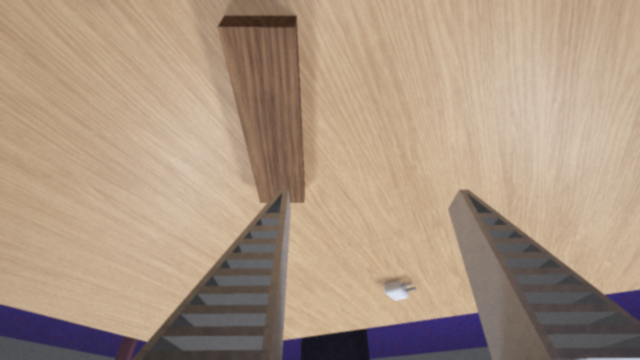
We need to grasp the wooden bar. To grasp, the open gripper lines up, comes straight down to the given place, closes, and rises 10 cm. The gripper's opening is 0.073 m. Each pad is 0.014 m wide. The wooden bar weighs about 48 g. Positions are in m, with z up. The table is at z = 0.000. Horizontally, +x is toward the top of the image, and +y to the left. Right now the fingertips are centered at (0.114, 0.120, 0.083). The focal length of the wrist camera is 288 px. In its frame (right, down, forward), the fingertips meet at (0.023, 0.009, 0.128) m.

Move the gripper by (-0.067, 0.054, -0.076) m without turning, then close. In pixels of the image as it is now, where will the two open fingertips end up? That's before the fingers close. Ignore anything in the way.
(234, 176) and (326, 176)

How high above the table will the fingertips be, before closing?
0.008 m

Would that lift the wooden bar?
Yes.

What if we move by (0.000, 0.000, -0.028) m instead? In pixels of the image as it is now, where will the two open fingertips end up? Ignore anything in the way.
(293, 156) and (436, 156)

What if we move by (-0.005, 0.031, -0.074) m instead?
(248, 111) and (364, 111)

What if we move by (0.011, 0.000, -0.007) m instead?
(288, 172) and (456, 172)

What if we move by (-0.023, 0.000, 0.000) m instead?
(293, 227) and (437, 227)

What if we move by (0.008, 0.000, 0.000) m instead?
(288, 187) and (460, 187)
